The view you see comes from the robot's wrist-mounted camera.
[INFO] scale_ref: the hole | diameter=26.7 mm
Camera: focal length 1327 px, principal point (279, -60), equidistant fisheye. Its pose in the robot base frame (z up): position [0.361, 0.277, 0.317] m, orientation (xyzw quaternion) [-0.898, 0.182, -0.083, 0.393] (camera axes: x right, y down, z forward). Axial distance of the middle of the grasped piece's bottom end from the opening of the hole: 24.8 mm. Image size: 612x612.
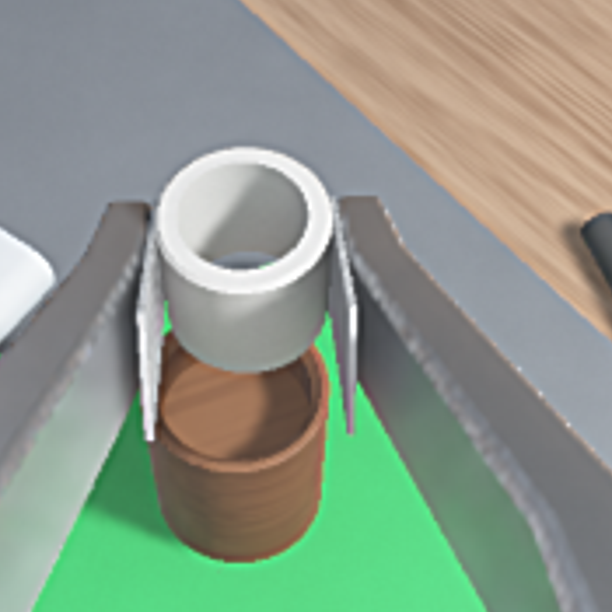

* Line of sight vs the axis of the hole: 28.1 degrees
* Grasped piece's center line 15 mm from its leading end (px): (244, 250)
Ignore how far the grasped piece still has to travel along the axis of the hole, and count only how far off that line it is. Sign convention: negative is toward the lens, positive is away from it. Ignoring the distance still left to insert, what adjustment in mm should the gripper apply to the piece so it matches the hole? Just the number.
-1.9
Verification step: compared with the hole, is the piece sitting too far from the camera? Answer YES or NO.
YES
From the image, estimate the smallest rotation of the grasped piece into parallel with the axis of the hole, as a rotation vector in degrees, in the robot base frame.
[0, 1, 0]
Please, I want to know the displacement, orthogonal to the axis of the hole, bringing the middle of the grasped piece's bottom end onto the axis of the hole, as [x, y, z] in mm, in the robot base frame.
[-3.2, -0.9, 0.0]
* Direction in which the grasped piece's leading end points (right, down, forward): [0.01, 0.73, 0.69]
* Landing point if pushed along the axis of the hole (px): (249, 375)
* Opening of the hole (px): (234, 386)
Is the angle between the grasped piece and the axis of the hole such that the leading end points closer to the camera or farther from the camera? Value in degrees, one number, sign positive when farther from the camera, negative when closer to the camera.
0.7
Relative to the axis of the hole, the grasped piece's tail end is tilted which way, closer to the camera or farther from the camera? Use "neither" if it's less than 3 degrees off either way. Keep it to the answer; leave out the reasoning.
neither
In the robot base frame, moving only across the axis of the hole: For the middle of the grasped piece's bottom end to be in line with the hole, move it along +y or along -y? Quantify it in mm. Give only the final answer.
0.9 mm -y
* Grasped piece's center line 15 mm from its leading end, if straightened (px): (246, 248)
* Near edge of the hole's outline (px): (236, 455)
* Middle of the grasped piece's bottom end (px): (247, 301)
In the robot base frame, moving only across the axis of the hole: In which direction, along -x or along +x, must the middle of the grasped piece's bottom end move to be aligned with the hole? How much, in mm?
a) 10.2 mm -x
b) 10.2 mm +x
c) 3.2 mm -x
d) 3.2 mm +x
c
